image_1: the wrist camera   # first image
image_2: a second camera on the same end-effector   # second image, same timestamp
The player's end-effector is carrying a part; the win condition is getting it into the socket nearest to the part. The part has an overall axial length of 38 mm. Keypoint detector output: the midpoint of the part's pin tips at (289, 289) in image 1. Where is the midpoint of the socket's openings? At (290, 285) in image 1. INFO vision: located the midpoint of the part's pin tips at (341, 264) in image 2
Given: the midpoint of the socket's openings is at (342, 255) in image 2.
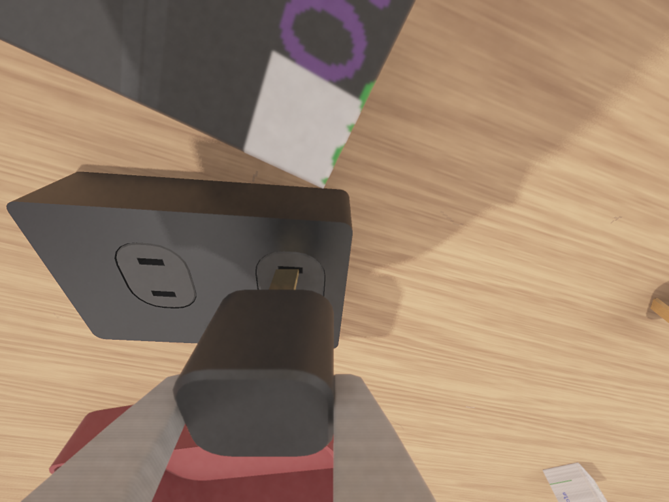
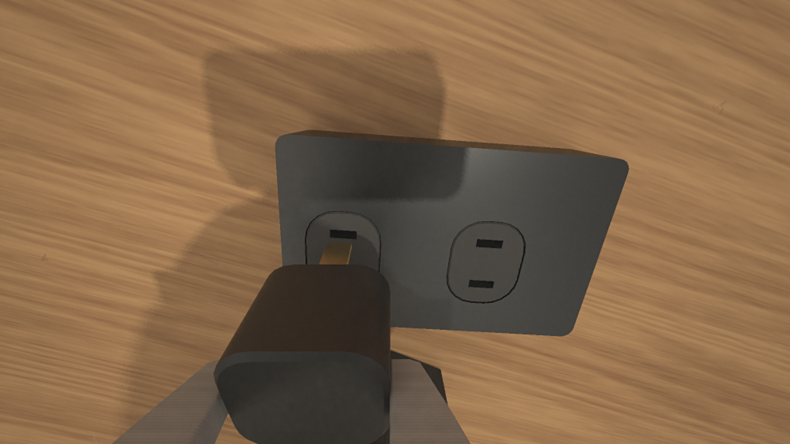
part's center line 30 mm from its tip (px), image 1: (267, 379)
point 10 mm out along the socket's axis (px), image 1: (286, 310)
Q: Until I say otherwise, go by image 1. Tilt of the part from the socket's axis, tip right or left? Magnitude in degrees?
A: right, 2°
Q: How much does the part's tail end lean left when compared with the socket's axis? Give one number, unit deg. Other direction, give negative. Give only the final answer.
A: 2
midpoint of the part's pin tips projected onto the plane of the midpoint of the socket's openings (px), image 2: (343, 259)
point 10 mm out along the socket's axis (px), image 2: (336, 273)
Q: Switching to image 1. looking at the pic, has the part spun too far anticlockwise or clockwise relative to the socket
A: anticlockwise
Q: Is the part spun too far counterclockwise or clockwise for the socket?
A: Counterclockwise
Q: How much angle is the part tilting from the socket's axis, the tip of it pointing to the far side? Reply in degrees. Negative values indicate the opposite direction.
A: 7
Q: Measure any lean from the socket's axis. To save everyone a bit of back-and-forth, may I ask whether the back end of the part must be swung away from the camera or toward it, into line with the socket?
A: Away
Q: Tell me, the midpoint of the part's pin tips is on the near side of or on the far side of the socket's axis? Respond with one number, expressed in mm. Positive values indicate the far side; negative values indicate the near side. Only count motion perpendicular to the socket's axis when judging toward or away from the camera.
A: -1.3
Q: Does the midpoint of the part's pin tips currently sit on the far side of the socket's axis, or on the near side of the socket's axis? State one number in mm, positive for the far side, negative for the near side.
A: -1.3
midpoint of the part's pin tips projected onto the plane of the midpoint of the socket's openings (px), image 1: (290, 282)
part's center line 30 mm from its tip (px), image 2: (317, 362)
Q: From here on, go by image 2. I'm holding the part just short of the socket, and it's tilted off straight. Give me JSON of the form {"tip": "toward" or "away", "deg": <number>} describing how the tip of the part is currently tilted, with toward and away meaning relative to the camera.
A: {"tip": "toward", "deg": 7}
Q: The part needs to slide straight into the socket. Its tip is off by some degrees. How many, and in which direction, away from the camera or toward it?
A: 7 degrees, toward the camera.
